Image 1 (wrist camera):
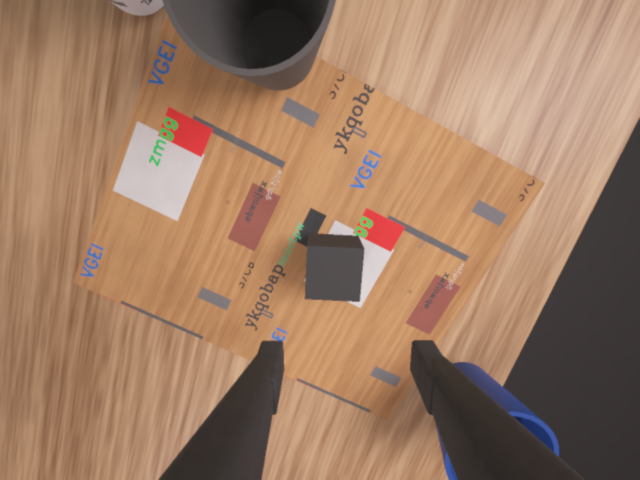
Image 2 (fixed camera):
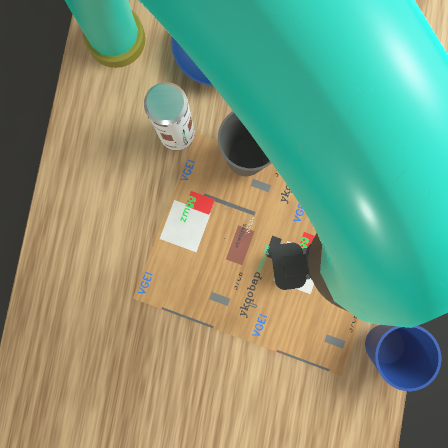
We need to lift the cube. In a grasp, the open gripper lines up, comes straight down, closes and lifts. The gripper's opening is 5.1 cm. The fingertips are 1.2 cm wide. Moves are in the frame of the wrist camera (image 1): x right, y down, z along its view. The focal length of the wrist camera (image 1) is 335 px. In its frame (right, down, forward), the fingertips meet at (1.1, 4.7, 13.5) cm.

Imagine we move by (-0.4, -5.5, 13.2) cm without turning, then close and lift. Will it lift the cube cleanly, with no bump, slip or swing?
No.

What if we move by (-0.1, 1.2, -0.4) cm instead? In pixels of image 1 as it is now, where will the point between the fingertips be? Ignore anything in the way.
(344, 388)

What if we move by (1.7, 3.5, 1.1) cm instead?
(383, 428)

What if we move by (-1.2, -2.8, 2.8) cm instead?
(317, 278)

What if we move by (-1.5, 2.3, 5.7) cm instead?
(313, 362)
